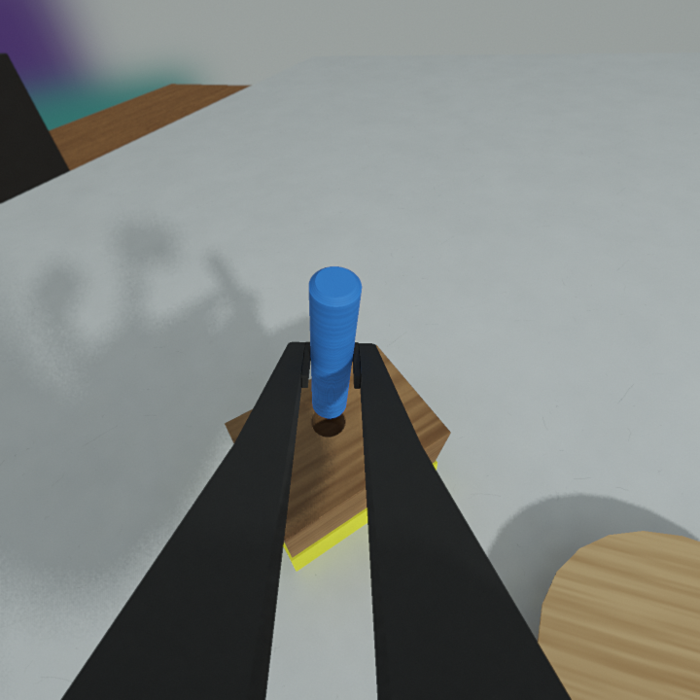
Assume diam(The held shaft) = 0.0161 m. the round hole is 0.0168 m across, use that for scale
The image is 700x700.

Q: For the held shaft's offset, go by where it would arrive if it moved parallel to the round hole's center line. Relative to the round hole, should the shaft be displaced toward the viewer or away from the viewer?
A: Toward the viewer
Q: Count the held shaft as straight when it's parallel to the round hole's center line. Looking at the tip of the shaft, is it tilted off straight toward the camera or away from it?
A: Away
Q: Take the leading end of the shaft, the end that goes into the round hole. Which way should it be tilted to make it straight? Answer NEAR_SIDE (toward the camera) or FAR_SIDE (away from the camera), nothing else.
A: NEAR_SIDE
